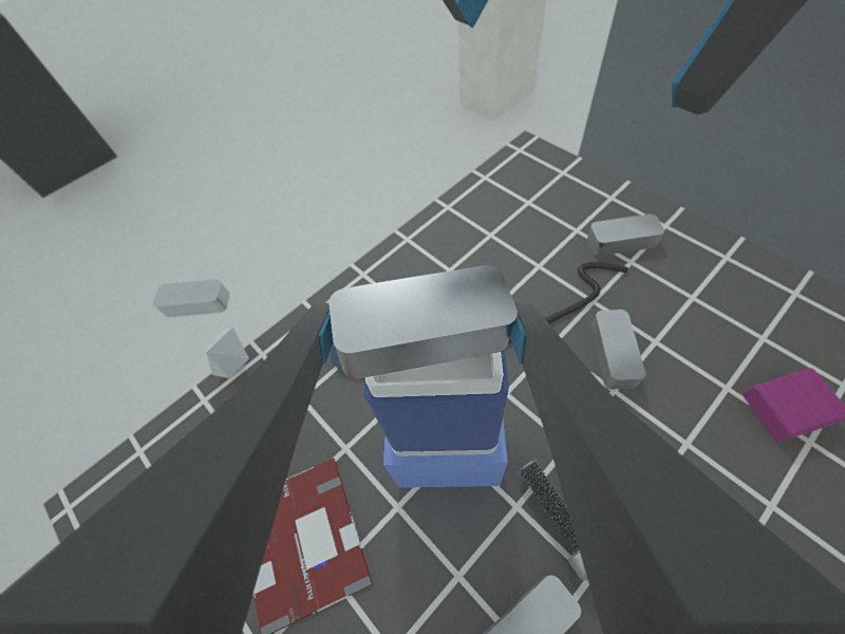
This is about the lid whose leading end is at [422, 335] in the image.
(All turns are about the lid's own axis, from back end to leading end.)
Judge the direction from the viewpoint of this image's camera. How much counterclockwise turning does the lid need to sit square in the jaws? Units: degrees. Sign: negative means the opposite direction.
-12
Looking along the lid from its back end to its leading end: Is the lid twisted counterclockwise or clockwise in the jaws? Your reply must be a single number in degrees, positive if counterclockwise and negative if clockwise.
12
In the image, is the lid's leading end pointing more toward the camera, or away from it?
Away
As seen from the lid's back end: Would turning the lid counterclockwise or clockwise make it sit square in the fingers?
Clockwise
